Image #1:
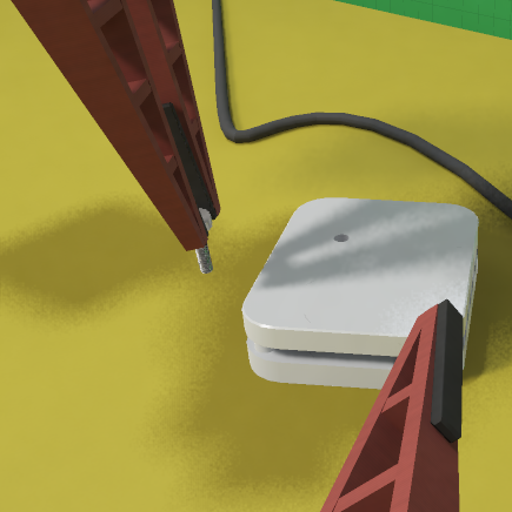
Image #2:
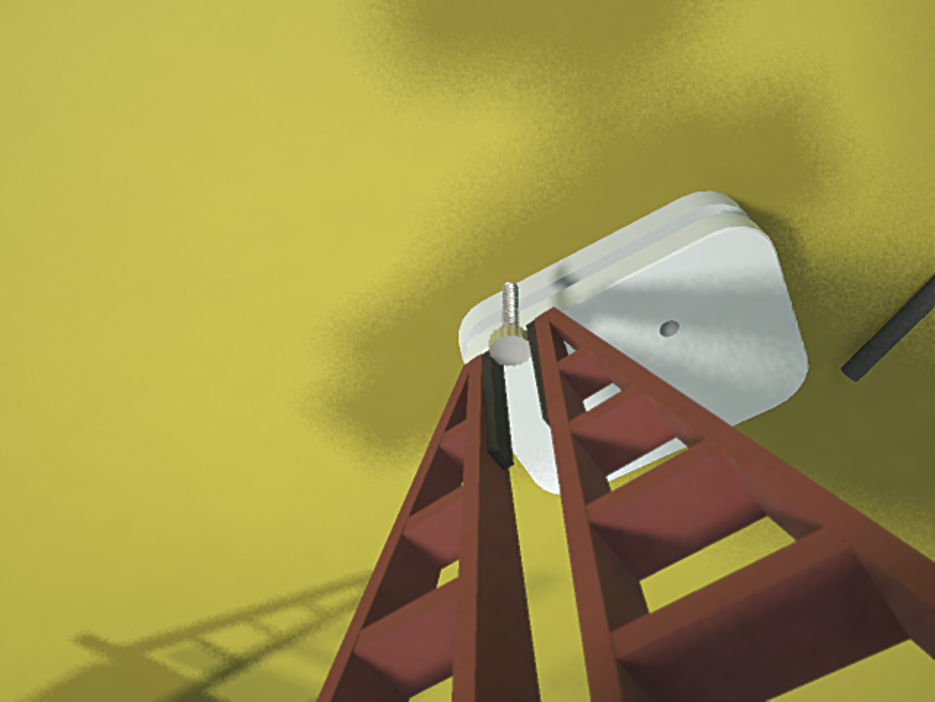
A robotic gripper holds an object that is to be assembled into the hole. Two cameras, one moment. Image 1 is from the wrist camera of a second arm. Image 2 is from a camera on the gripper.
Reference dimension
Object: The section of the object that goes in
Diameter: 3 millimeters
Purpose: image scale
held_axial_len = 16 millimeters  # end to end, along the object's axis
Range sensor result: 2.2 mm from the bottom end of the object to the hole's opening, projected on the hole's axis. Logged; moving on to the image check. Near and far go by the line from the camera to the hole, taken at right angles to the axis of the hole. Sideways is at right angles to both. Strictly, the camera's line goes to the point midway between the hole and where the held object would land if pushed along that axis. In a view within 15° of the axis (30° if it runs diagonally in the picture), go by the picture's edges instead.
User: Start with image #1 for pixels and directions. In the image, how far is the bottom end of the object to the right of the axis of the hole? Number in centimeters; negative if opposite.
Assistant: -3.3
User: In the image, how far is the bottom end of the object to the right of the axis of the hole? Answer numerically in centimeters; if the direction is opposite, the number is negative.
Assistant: -3.3
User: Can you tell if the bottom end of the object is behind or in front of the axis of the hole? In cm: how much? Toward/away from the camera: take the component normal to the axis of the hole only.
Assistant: In front, 1.2 cm
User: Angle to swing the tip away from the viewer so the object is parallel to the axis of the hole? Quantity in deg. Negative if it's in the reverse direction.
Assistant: -12
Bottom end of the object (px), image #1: (206, 269)
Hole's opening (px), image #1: (341, 238)
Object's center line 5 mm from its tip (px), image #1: (203, 254)
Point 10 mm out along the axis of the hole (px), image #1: (339, 203)
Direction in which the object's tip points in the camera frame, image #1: [-0.04, 0.73, 0.68]
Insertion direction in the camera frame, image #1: [-0.02, 0.86, 0.51]
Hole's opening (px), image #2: (669, 328)
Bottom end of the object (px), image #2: (510, 287)
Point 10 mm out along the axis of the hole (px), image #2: (688, 359)
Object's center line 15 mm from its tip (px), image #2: (510, 346)
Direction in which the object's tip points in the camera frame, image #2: [0.04, -0.70, 0.71]
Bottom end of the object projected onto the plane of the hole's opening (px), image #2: (508, 281)
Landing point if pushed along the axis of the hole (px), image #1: (208, 277)
